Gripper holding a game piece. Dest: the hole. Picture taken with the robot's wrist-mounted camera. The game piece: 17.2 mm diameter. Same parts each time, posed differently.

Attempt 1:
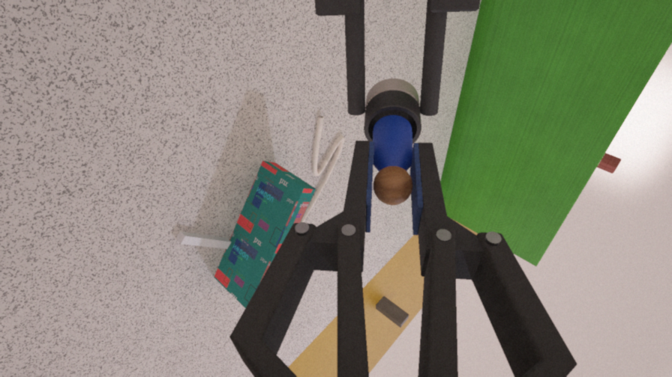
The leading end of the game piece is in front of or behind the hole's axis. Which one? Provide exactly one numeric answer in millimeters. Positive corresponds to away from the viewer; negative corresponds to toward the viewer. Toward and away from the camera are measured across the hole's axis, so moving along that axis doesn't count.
0

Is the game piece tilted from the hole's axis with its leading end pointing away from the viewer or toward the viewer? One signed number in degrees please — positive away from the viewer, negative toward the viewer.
0

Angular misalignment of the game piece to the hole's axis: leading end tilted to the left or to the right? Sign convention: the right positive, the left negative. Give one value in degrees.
0

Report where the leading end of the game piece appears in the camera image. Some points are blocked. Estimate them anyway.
(392, 130)

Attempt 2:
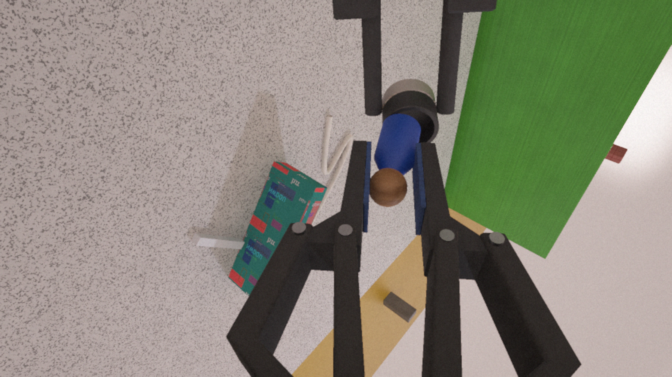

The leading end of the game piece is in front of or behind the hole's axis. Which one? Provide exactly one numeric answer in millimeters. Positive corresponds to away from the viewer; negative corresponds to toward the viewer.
-4

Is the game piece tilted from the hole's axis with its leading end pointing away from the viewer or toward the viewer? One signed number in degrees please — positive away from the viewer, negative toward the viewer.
-3

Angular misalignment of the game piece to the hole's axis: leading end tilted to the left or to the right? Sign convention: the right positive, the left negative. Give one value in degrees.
11

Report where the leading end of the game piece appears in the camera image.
(401, 128)

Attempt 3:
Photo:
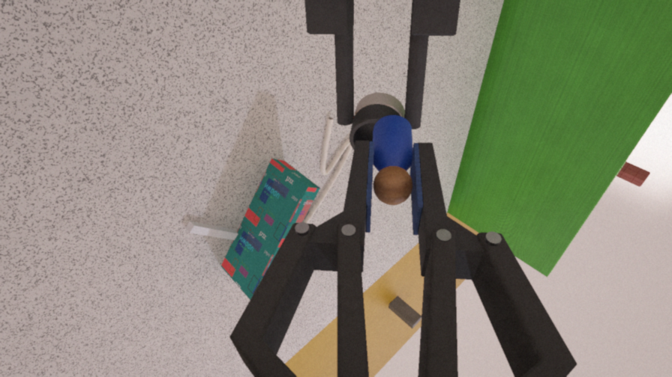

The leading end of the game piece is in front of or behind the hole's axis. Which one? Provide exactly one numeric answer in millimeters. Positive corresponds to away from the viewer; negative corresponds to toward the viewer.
-12

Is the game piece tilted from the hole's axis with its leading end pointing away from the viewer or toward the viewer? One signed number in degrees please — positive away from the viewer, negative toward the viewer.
1

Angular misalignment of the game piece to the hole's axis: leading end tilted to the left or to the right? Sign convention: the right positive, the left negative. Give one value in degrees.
-5

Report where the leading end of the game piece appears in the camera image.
(392, 130)

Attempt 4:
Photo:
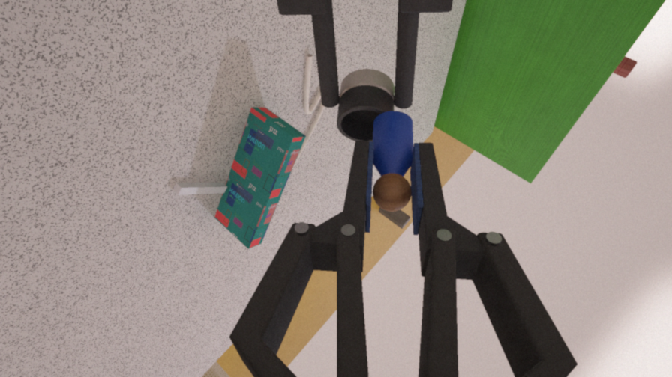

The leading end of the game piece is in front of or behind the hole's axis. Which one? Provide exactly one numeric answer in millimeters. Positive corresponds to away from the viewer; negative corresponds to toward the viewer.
-3

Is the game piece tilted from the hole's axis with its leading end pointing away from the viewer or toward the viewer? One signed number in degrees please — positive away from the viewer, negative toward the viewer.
0

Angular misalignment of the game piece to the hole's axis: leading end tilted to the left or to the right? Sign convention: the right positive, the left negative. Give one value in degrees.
0

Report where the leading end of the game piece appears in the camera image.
(393, 123)
